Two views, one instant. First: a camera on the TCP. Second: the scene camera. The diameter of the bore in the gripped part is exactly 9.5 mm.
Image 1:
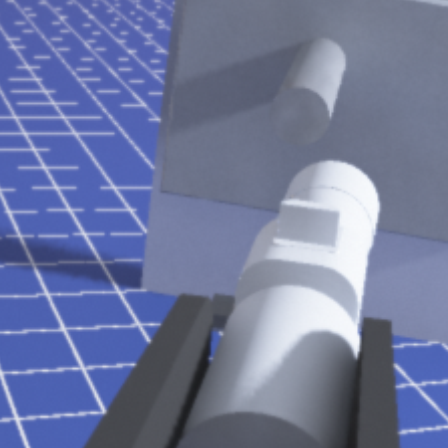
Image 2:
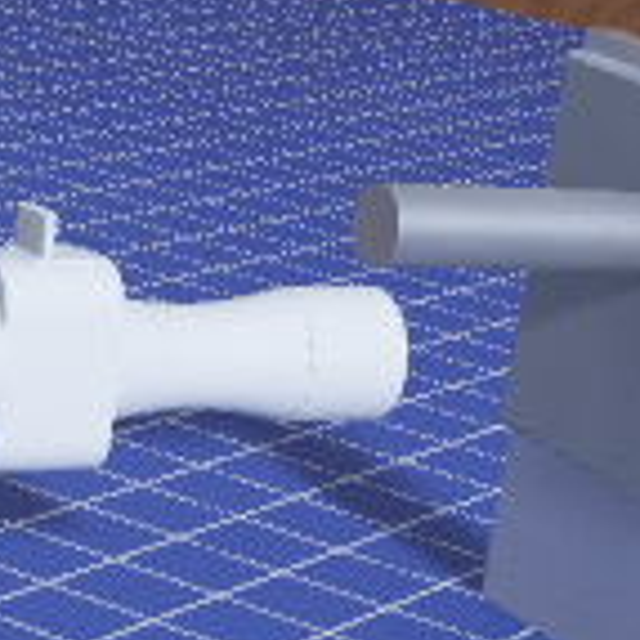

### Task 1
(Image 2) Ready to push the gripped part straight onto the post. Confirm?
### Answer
No. Shift the gripped part 13.1 mm toward the top of the picture and 3.6 mm away from the viewer. Then slide it straight on.
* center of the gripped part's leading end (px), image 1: [332, 204]
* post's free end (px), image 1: [299, 116]
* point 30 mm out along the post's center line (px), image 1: [275, 178]
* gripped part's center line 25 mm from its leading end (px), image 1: [312, 273]
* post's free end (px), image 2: [375, 225]
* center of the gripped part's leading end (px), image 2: [373, 352]
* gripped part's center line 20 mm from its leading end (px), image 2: [201, 356]
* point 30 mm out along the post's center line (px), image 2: [122, 217]
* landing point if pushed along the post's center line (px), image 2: [391, 352]
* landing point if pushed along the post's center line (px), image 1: [333, 199]
